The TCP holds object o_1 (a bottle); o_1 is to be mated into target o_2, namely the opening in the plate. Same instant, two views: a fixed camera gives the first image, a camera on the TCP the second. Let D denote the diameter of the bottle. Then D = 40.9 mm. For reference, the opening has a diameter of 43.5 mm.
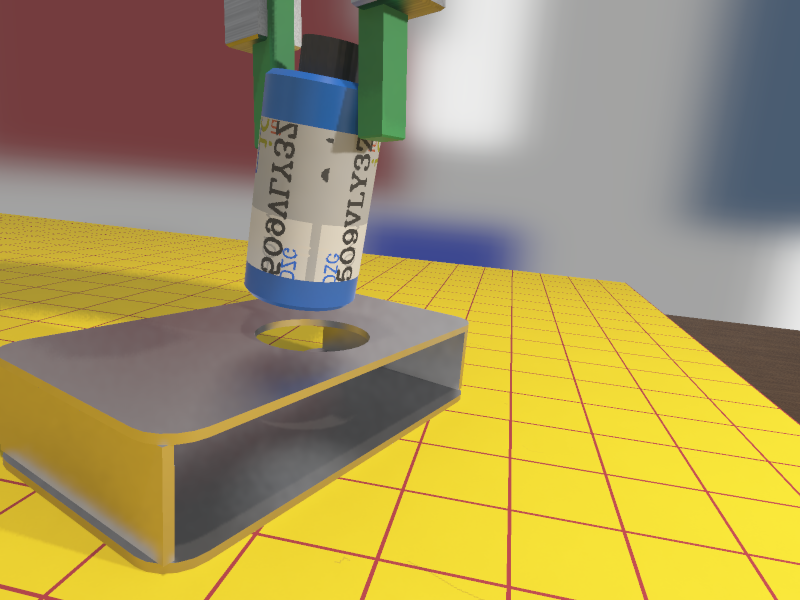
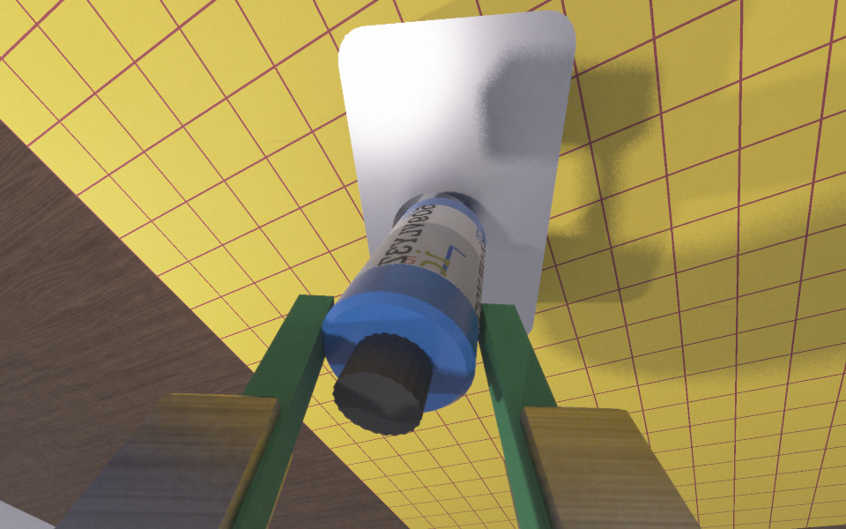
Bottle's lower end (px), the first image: [300, 293]
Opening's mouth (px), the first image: [313, 333]
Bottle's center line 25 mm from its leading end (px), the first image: [308, 228]
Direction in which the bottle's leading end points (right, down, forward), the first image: [-0.18, 0.94, 0.29]
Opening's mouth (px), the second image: [434, 234]
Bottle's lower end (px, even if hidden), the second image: [440, 240]
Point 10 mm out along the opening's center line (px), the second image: [433, 242]
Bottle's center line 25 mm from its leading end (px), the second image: [430, 266]
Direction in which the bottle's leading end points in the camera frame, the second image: [0.21, -0.48, 0.85]
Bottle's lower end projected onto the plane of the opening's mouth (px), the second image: [441, 226]
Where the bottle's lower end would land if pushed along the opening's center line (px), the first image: [298, 333]

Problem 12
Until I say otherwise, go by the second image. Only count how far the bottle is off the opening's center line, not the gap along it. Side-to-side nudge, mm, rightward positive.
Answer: -3.5 mm

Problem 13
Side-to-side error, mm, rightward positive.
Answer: 3.5 mm

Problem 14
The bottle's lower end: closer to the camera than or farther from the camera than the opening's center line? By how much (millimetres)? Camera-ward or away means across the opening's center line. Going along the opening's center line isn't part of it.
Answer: 4.5 mm closer

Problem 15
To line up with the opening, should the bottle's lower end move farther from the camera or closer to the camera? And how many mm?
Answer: 4.5 mm farther

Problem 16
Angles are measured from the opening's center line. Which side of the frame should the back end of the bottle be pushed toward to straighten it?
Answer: Right

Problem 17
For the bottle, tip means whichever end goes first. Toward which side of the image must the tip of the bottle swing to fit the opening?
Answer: Left

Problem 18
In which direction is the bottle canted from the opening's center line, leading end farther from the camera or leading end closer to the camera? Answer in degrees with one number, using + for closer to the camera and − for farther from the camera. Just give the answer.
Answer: 0

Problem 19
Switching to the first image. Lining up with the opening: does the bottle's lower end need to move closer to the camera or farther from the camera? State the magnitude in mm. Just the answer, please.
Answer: 0.3 mm farther

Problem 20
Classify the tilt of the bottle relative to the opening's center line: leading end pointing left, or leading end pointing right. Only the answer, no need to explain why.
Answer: Left

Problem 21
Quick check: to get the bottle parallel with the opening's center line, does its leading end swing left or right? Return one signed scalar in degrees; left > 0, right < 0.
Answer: -5
